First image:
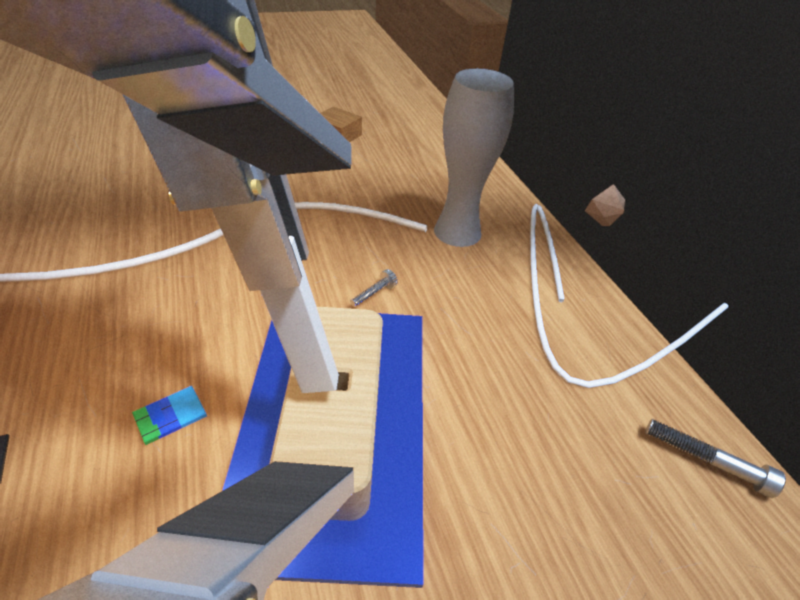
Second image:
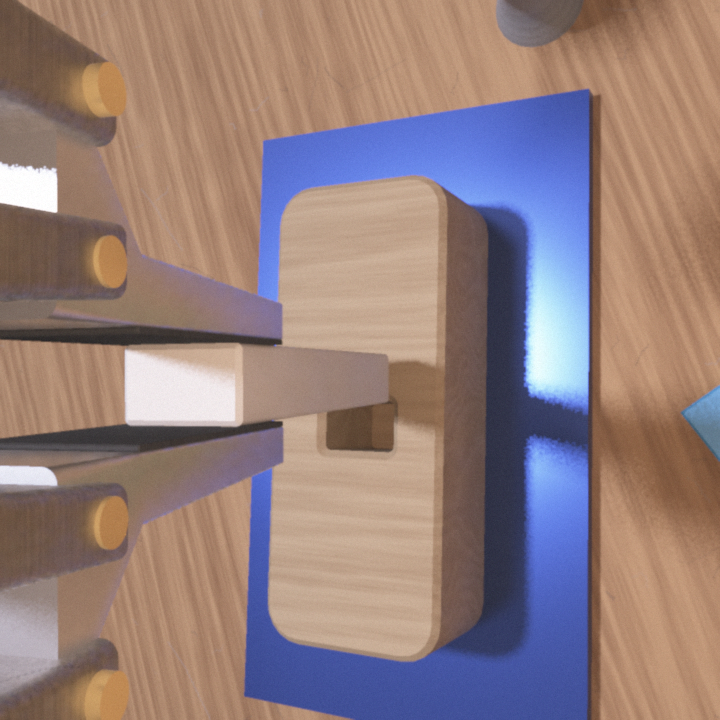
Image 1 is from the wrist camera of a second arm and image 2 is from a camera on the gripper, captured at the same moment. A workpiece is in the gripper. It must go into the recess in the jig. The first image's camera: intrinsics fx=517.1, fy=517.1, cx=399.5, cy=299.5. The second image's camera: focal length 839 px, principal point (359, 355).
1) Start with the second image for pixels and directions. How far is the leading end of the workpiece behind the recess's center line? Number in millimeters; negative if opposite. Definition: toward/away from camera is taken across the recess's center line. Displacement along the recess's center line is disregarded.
-3
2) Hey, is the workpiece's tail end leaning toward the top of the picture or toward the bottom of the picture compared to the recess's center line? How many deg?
Down, 3 degrees
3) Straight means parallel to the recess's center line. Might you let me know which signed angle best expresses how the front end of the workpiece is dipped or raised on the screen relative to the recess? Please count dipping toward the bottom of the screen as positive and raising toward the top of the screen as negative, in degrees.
-3°
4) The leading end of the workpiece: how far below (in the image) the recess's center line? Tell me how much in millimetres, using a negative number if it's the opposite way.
-11
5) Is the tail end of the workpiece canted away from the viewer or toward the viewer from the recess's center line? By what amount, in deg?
Toward, 12 degrees
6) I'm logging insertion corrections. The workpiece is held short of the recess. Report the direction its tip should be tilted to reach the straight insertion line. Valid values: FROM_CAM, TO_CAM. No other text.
TO_CAM
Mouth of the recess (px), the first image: (330, 378)
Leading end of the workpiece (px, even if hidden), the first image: (320, 384)
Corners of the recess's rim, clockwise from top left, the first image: (314, 368), (349, 370), (347, 389), (311, 386)
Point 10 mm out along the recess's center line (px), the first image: (330, 366)
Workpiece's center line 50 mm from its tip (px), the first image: (292, 308)
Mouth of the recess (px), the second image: (356, 426)
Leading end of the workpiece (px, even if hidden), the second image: (352, 378)
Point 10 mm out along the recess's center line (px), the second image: (335, 425)
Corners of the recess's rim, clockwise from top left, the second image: (323, 400), (391, 401), (390, 452), (322, 449)
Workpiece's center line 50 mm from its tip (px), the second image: (271, 381)
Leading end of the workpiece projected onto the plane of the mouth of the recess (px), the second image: (370, 380)
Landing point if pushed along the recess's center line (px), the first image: (321, 395)
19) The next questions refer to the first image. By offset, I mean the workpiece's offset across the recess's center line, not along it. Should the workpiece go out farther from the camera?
Yes
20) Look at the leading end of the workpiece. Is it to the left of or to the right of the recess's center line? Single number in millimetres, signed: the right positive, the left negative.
-5
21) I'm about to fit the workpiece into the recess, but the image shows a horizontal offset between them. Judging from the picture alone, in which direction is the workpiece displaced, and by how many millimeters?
Left, 5 mm.
